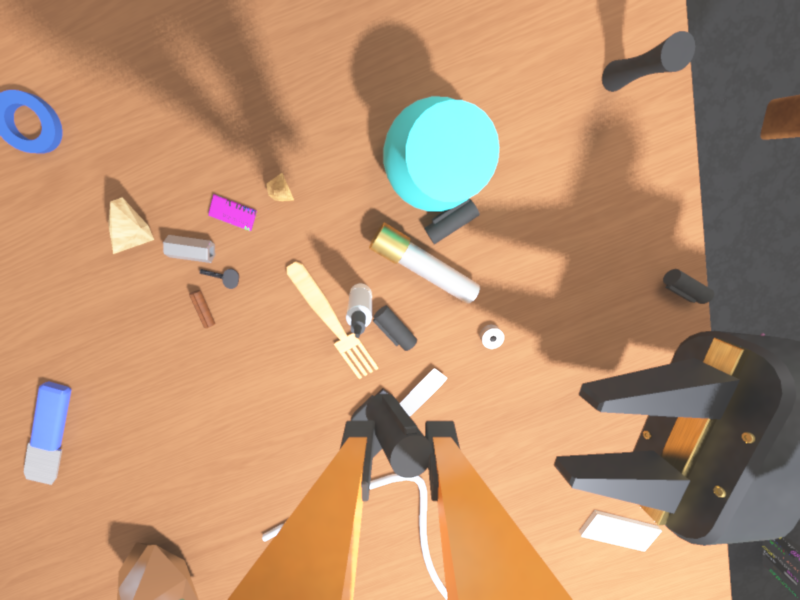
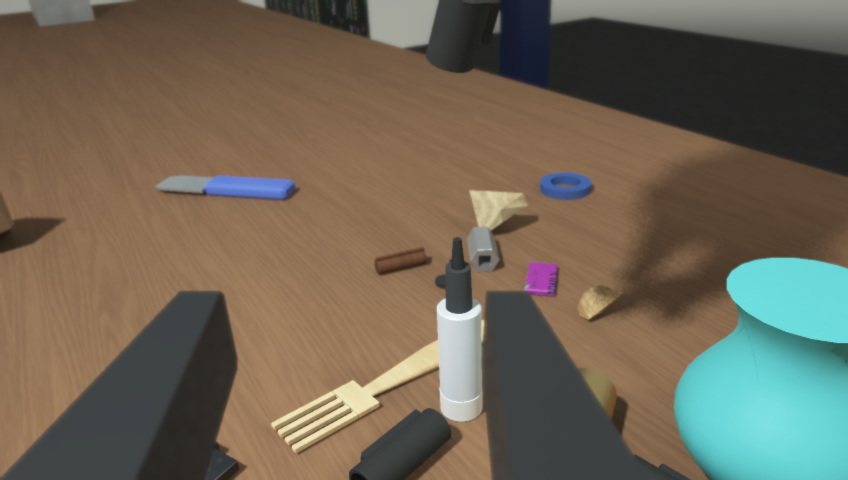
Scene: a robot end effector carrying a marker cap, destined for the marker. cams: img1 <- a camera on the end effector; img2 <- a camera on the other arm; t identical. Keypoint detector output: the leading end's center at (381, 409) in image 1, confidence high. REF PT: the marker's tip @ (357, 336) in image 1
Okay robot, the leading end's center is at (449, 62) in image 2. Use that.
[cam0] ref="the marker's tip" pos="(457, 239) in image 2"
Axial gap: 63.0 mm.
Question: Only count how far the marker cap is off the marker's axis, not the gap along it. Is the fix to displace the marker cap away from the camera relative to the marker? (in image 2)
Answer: Yes
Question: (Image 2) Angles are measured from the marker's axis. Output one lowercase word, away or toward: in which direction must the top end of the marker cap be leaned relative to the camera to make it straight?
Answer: away
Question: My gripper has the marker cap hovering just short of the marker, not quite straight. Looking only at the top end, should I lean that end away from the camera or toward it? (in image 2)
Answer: Away from the camera.
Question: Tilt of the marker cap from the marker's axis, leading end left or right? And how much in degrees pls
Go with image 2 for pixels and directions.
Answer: Left, 16°
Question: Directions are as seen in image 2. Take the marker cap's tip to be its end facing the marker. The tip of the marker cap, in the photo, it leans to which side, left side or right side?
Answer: left
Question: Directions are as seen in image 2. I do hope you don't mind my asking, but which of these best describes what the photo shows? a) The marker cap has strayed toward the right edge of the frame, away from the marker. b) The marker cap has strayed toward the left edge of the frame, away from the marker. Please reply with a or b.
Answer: b
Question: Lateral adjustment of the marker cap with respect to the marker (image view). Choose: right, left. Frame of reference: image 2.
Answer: Right
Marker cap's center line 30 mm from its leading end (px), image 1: (404, 445)
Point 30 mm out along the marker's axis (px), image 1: (354, 362)
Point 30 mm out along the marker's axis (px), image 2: (455, 156)
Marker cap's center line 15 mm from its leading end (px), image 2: (463, 10)
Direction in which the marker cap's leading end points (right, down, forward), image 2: [-0.23, 0.77, 0.60]
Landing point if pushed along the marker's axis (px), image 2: (454, 256)
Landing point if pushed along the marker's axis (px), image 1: (378, 340)
